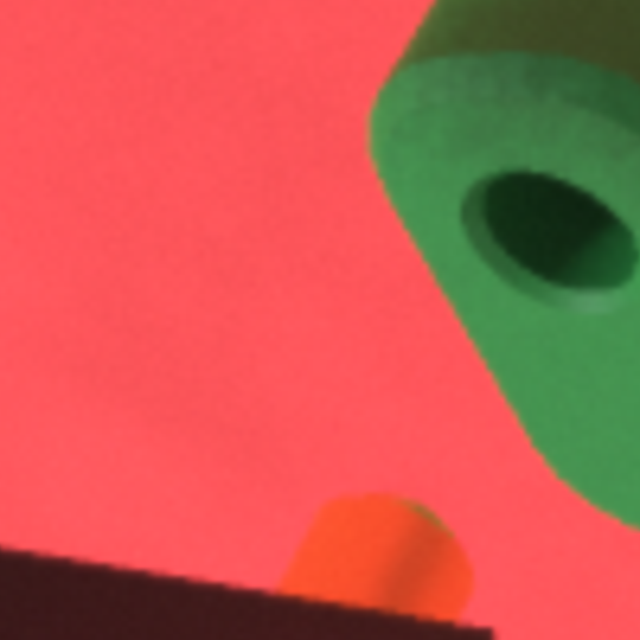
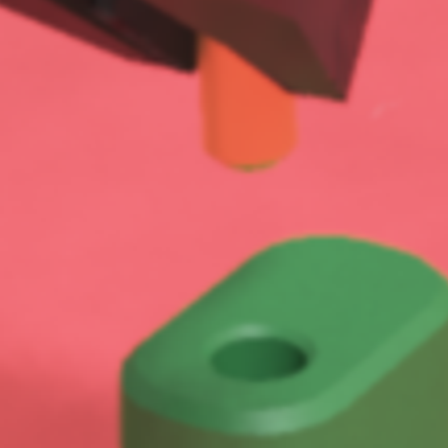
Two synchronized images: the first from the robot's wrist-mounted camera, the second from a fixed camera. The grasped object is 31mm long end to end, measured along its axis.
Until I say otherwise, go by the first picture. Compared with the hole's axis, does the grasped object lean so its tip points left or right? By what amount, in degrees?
1° left
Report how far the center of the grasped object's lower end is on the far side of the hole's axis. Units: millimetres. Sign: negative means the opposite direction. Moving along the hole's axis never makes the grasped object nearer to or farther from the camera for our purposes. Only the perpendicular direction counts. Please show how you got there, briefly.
The first picture: tip at [406, 531], hole at [553, 243]
The second picture: tip at [250, 157], hole at [258, 352]
Let g be the gap along the axis, d the offset away from the first picture's camera, and s the offset to the right in the first picture
s ≈ 0.6 mm
In the first picture it looks 15.3 mm out along the axis: 0.81 g + 0.59 d = 15.3
In the second picture it looks -0.5 mm across the axis (right is positive): 0.97 d - 0.24 s = -0.5
Solving: g = 19.2 mm, d = -0.4 mm
=> -0.4
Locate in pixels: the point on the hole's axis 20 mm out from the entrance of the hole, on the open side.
[386, 541]
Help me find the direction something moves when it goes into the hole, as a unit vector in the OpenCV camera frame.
[0.44, -0.78, 0.46]
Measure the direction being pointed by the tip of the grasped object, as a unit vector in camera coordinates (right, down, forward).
[0.41, -0.78, 0.48]
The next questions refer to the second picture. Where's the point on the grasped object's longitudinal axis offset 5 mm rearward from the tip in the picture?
[248, 106]
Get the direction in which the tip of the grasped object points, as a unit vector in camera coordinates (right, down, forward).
[0.03, 0.94, 0.34]
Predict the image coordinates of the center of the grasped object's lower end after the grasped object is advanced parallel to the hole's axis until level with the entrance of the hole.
[252, 350]
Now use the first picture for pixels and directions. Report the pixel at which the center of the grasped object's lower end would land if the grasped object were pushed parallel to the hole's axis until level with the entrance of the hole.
[566, 245]
